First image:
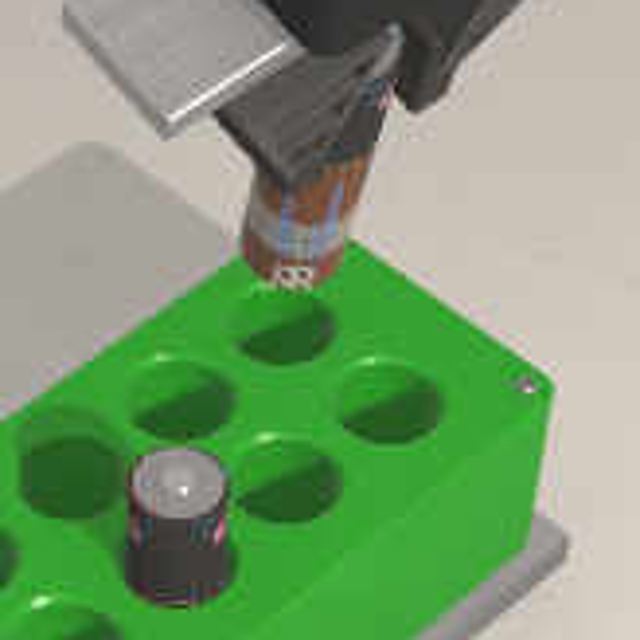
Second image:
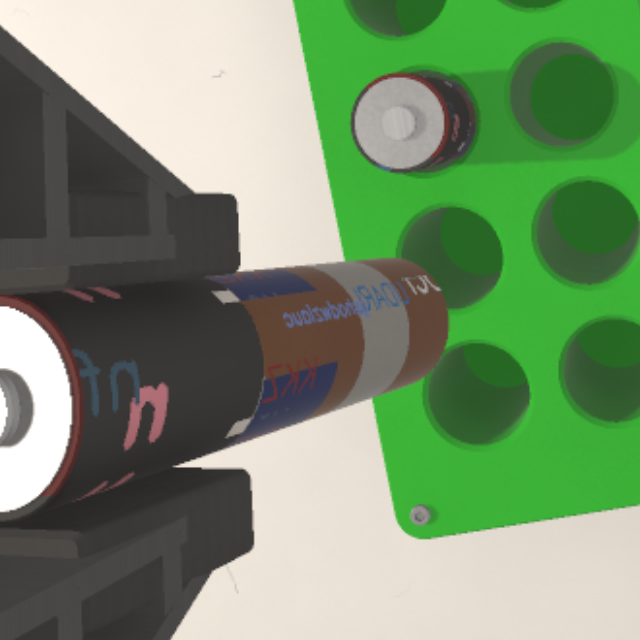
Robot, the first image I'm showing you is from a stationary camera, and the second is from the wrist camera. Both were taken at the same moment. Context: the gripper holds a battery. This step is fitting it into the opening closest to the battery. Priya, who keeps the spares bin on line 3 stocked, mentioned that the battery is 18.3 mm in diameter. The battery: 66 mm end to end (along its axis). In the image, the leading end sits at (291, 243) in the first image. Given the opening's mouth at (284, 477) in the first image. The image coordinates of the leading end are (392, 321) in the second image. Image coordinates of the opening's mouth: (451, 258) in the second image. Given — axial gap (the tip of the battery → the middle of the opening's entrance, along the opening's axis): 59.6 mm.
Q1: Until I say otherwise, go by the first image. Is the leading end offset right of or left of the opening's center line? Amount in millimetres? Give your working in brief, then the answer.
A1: Leading end at (291, 243), opening at (284, 477)
Gap along the axis ≈ 59.6 mm
Pushed straight in, it lands at (277, 469)
Its miss has a component of 7.5 px left
Scale that way ≈ 5.32 px/mm
Offset = 7.5 / 5.32 = 1.4 mm
So: left, 1.4 mm
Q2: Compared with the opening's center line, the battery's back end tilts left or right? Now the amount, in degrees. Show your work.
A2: Leading end at (291, 243)
10 mm back along its center line: (299, 215)
If it were straight, that would be at (294, 201)
The difference has a component of 5.7 px right
At about 5.9 px/mm, that's 5.7 / 5.9 = 1.0 mm
Its back end leans asin(1.0 / 10) = 6° that way, so its leading end points left
So: right, 6°
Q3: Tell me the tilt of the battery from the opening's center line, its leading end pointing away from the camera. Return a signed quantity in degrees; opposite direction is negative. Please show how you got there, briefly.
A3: If it were straight, the battery would be seen about 45° from end-on
It's seen about 30° from end-on
Its back end leans 45 - 30 = 15° toward the camera, so its leading end points away from the camera
So: 15
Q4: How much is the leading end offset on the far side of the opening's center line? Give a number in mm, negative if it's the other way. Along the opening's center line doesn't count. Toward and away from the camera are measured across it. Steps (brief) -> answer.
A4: The first image: leading end at (291, 243), opening at (284, 477)
The second image: leading end at (392, 321), opening at (451, 258)
Let g be the gap along the axis, d the offset away from the first image's camera, and s the offset to the right in the first image
s ≈ -1.4 mm
In the first image it looks 40.1 mm out along the axis: 0.65 g + 0.76 d = 40.1
In the second image it looks 1.5 mm across the axis (down is positive): 0.98 d + 0.21 s = 1.5
Solving: g = 59.6 mm, d = 1.8 mm
So: 1.8
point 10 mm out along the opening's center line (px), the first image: (286, 442)
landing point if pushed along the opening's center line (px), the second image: (462, 258)
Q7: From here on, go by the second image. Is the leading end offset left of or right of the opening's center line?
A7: right
